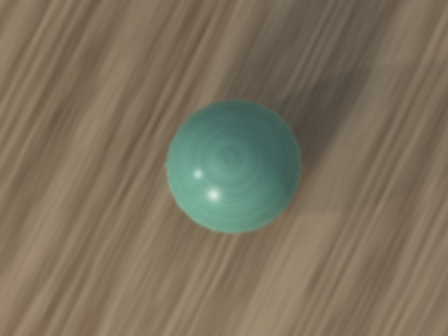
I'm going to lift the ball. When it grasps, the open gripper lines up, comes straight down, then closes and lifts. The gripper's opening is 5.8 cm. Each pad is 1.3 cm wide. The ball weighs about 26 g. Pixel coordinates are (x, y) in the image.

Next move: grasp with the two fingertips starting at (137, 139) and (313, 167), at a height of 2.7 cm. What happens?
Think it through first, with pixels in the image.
Way in: clear.
The fingers overlap it by 1.7 cm from their tips.
Width at the pads: 4.1 cm
Once gripped, the pads press on it about 10° from head-on.
Weight: about 26 g
Center of mass: (234, 166), 0.3 cm horizontally from the middle of where it's gripped
The pads can hold that.
Answer: It's held firmly, and lifts cleanly.
